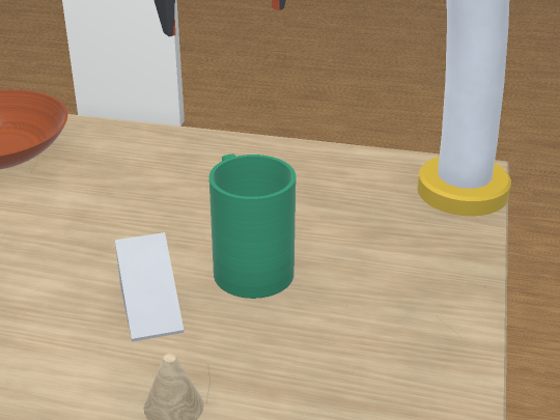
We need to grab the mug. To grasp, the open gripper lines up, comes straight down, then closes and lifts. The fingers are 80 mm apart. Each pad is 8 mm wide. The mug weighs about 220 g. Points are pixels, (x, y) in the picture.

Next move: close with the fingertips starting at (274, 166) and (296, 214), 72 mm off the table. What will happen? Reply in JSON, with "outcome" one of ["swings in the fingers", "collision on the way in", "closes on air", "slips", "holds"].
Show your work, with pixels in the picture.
Way in: a finger hits the mug at (291, 185).
Answer: {"outcome": "collision on the way in"}
